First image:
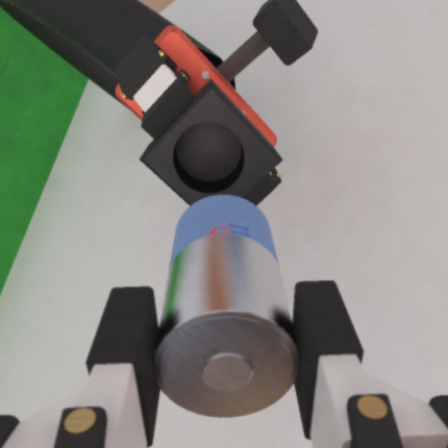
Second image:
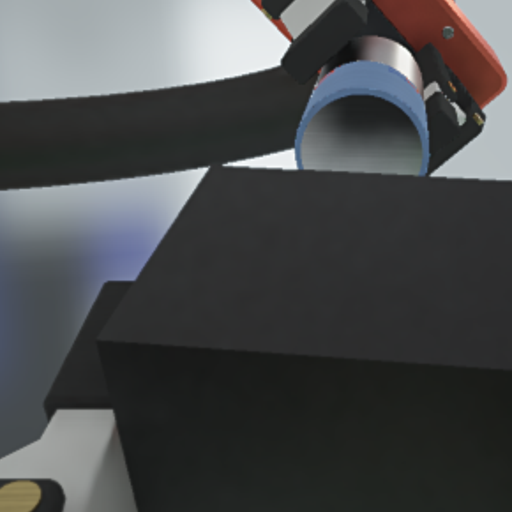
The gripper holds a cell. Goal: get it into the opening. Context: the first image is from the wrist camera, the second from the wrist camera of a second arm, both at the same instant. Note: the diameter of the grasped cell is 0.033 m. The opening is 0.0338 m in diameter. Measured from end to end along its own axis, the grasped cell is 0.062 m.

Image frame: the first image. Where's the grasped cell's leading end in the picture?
x=223, y=238
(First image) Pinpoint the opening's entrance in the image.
x=208, y=158
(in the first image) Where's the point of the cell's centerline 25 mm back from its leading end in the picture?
x=224, y=279
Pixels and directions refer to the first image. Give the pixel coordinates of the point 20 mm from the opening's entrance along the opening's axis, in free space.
x=209, y=168
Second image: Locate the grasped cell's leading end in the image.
x=361, y=154
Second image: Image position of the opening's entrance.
x=387, y=308
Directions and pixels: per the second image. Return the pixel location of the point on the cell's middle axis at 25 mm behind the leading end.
x=365, y=123
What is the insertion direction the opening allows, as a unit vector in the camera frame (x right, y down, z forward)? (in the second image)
[-0.10, 0.53, -0.84]
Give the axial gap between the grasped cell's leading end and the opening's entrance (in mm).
69.2
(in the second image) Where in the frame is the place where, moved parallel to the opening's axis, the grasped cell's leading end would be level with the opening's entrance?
x=313, y=330
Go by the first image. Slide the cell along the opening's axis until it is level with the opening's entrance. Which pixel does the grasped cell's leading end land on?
x=218, y=184
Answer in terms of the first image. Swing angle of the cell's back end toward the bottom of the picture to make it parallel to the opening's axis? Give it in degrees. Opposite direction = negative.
-6
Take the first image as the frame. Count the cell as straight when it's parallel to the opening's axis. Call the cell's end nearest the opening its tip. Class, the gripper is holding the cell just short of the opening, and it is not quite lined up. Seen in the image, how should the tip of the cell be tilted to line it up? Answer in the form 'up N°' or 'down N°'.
down 6°
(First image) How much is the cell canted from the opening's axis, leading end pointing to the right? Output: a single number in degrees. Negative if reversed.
1
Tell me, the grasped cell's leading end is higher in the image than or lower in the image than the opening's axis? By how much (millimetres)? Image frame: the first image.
12.7 mm lower
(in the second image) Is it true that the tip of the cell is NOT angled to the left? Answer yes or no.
yes
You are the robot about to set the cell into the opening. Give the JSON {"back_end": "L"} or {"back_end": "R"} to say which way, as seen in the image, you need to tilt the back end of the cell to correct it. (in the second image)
{"back_end": "R"}
